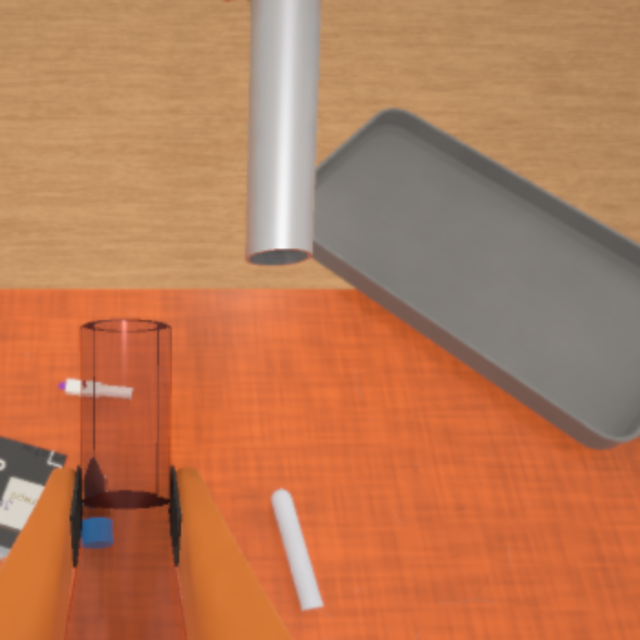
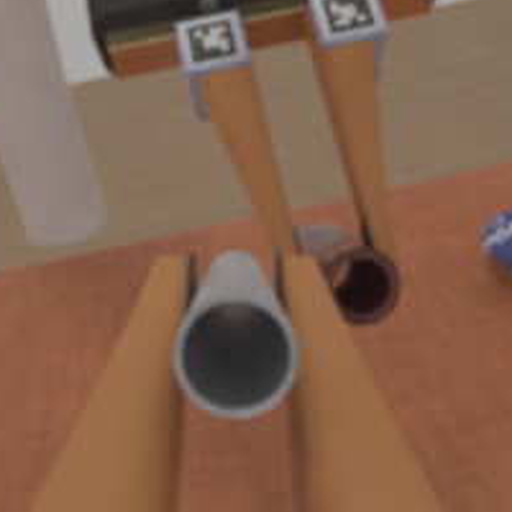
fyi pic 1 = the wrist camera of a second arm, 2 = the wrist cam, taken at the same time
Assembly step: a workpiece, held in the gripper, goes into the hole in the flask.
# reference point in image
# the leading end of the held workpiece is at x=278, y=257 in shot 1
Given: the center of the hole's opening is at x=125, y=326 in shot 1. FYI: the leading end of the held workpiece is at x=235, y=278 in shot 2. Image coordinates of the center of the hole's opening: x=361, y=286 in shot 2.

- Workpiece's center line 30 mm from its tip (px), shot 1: x=284, y=57
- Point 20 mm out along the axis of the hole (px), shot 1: x=126, y=207
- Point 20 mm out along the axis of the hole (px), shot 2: x=380, y=296
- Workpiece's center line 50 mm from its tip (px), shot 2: x=235, y=311
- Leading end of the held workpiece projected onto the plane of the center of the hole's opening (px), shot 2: x=235, y=274
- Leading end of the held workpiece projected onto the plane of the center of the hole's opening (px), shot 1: x=276, y=319

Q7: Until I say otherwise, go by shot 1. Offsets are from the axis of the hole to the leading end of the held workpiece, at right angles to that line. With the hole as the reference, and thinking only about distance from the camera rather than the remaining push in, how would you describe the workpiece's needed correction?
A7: Further from the camera

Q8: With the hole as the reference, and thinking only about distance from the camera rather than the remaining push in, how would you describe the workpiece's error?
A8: Closer to the camera than the target

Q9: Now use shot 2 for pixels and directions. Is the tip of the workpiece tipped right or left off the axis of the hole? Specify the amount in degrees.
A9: 0.0 degrees
